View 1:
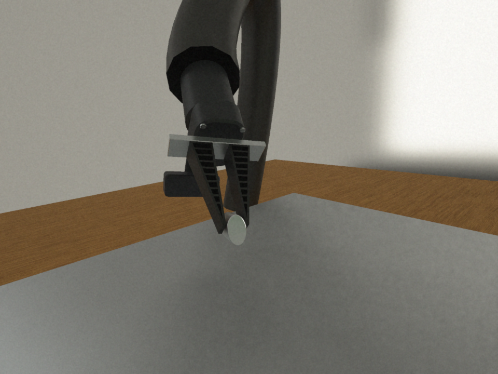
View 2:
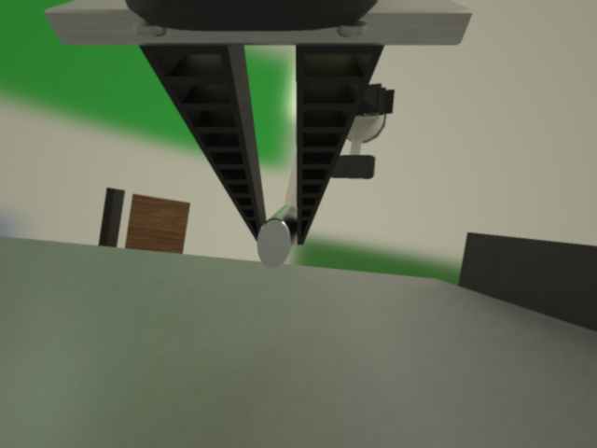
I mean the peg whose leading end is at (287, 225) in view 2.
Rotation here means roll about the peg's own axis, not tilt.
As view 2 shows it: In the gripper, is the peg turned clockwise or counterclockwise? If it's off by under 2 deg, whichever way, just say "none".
clockwise

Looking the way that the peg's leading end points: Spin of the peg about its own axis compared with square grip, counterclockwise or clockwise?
clockwise

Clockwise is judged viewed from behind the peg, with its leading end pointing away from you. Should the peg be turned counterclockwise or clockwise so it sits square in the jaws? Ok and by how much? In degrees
counterclockwise, 8 deg
